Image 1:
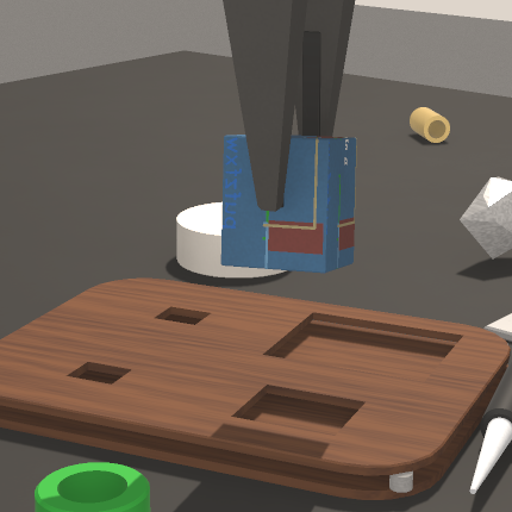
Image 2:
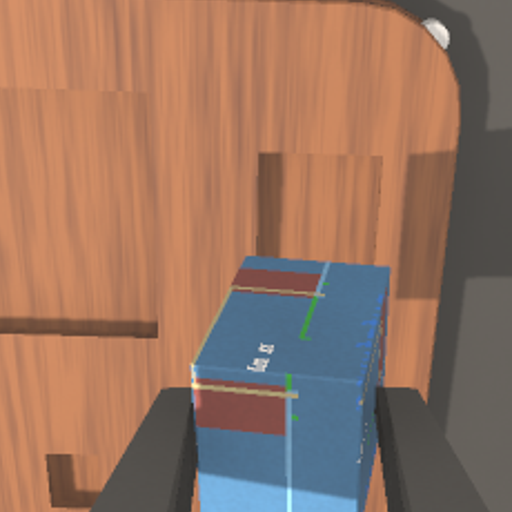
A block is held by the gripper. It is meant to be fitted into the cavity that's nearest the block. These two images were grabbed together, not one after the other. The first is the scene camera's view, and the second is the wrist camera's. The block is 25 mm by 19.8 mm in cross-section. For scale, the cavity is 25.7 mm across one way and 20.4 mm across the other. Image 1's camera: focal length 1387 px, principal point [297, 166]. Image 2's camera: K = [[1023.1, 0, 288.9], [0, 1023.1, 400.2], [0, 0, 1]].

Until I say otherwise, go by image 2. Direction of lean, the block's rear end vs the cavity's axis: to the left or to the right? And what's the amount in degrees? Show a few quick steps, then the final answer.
Leading end at [316, 340]
20 mm back along its center line: [291, 418]
If it were straight, that would be at [320, 413]
The difference has a component of 29.8 px to the left
At about 7.97 px/mm, that's 29.8 / 7.97 = 3.7 mm
Its rear end leans asin(3.7 / 20) = 11° that way, so its leading end points to the right
Answer: 11 deg left
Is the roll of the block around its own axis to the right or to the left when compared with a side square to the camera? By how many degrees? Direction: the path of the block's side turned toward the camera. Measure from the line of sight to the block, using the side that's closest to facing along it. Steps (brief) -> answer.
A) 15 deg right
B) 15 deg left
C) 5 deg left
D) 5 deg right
Across its leading end, its midline runs from [248, 334] to [386, 346]
Square to the camera, that would run from [250, 318] to [383, 361]
So it's rolled about 15° to the left
Answer: B
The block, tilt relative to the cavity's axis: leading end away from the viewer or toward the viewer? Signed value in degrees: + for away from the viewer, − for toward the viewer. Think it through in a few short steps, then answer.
Leading end at [316, 340]
20 mm back along its center line: [291, 418]
If it were straight, that would be at [320, 413]
The difference has a component of 5.4 px away from the viewer
At about 6.8 px/mm, that's 5.4 / 6.8 = 0.8 mm
Its rear end leans asin(0.8 / 20) = 2° that way, so its leading end points toward the viewer
Answer: -2
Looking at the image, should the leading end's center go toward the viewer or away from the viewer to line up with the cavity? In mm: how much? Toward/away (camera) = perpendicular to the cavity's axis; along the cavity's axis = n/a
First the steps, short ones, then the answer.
Image 2: leading end at [316, 340], cavity at [316, 228]
Image 1: leading end at [288, 264], cavity at [299, 409]
Let g be the gap along the axis, d the offset away from image 2's camera, and s the offset to the right in image 2
s ≈ -1.0 mm
In image 2 it looks 15.6 mm out along the axis: 0.36 g + 0.93 d + 0.01 s = 15.6
In image 1 it looks 32.6 mm out along the axis: 0.91 g + 0.12 d - 0.39 s = 32.6
Solving: g = 35.0 mm, d = 3.2 mm
Answer: 3.2 mm toward
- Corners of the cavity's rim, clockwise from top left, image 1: [231, 416], [266, 384], [365, 402], [334, 435]
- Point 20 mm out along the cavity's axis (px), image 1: [300, 328]
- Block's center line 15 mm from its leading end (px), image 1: [289, 199]
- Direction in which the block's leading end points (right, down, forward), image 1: [-0.03, 1.00, 0.05]
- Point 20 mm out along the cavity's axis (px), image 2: [320, 276]
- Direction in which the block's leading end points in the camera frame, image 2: [0.18, -0.54, 0.82]
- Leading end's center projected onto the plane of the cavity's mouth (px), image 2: [312, 247]
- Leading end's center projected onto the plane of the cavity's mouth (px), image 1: [287, 405]
